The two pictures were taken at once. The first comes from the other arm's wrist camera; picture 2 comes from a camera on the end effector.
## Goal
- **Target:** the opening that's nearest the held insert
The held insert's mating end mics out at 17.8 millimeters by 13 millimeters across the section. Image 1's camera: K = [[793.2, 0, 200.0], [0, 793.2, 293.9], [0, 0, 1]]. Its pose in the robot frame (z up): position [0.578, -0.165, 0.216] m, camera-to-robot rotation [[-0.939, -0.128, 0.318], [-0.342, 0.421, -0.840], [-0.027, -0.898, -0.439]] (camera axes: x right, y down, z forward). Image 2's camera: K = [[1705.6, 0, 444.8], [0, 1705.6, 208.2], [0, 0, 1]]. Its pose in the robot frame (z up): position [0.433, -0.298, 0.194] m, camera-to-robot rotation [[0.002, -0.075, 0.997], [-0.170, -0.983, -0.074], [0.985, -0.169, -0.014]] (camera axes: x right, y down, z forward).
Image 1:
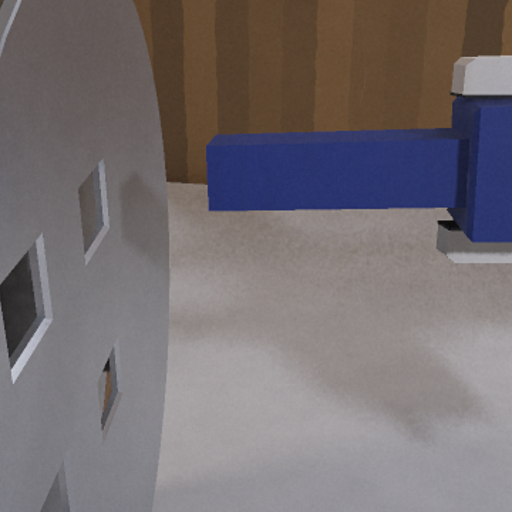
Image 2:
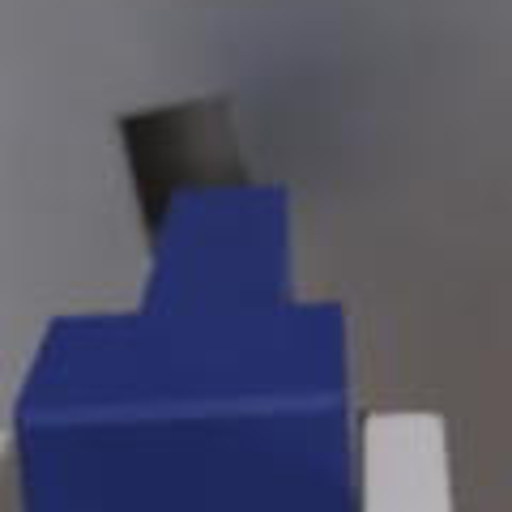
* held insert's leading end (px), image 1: (212, 171)
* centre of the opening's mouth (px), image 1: (95, 209)
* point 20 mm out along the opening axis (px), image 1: (188, 211)
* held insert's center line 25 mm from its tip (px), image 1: (334, 168)
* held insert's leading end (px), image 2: (235, 260)
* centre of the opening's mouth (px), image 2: (188, 182)
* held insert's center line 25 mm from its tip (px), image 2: (224, 337)
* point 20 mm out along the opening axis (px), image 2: (170, 229)
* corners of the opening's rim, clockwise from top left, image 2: (116, 120), (228, 101), (258, 242), (149, 261)
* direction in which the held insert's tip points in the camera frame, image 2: [-0.07, -0.29, 0.96]
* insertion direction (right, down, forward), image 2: [-0.04, -0.29, 0.96]
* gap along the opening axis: 24.7 mm
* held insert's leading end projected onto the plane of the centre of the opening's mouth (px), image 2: (251, 199)
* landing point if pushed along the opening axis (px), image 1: (96, 170)
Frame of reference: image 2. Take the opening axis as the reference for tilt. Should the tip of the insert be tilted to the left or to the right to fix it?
The tip should be tilted to the right.
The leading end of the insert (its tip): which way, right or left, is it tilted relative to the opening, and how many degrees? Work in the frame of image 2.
Left, 1.7°
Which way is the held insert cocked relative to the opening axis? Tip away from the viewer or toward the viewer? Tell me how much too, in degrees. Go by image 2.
1.0° away
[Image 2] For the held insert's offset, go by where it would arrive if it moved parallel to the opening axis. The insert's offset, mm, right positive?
8.4 mm
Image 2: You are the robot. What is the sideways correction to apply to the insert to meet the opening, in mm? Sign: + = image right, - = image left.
-8.4 mm
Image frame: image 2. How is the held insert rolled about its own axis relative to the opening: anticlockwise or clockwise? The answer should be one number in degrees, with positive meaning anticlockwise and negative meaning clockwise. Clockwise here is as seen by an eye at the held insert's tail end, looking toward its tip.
-7.8
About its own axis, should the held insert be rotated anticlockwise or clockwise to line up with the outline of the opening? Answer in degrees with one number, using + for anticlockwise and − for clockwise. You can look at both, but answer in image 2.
+7.8
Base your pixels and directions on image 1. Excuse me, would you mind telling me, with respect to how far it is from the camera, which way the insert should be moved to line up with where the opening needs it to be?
Nearer the camera
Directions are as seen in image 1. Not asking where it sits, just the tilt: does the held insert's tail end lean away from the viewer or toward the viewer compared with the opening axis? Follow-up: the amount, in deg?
0.7° toward
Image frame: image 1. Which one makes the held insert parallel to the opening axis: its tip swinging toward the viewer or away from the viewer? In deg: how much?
0.7° toward
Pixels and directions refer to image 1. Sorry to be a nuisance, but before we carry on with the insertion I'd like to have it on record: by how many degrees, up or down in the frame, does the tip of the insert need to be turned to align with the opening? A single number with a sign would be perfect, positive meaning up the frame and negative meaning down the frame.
+1.9°
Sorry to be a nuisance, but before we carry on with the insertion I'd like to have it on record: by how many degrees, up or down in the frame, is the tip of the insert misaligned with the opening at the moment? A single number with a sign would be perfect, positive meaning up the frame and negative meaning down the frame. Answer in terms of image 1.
-1.9°
